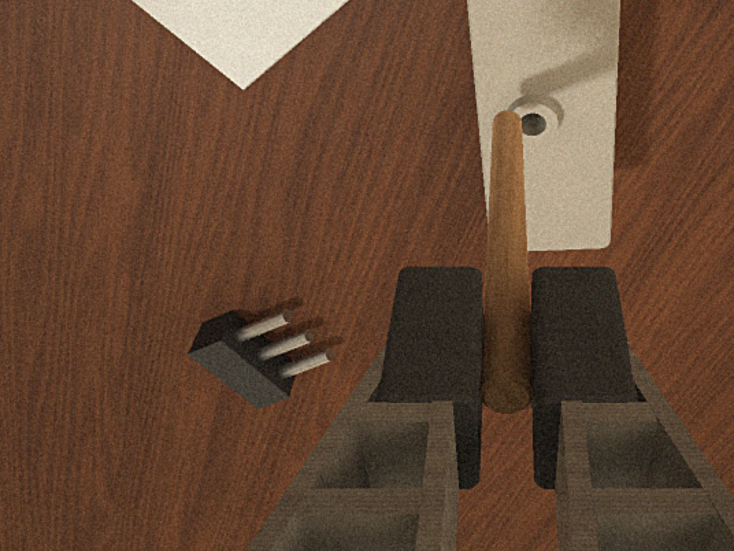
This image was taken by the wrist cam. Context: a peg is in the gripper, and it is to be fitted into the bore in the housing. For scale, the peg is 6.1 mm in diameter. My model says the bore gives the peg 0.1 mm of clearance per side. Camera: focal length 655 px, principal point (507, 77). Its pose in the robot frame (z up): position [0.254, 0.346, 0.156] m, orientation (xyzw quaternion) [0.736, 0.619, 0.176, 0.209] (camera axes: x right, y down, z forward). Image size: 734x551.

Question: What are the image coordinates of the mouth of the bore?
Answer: (532, 124)

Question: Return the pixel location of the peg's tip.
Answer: (507, 122)

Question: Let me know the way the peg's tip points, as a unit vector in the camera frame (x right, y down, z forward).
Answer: [0.00, -0.39, 0.92]

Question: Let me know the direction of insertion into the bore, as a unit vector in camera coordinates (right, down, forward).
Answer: [0.00, -0.52, 0.85]

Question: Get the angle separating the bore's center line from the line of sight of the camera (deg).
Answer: 36°

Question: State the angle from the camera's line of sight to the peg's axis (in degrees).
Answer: 27°

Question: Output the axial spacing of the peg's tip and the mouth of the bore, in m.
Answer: 0.0083 m

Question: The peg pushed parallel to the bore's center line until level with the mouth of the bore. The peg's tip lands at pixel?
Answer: (507, 100)

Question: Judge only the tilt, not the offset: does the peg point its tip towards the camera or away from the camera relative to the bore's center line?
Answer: Away

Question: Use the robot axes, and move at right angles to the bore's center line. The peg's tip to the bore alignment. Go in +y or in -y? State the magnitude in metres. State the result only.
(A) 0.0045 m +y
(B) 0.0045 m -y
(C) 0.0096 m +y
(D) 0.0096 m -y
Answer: A

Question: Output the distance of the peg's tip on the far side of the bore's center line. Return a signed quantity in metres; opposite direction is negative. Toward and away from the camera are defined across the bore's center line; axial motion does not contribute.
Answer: -0.0069

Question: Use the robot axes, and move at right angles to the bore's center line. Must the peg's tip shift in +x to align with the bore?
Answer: Yes

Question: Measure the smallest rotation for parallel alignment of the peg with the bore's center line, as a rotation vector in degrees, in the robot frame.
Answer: [1, 9, 0]

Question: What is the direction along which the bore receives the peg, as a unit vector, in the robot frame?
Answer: [0.00, 0.00, -1.00]
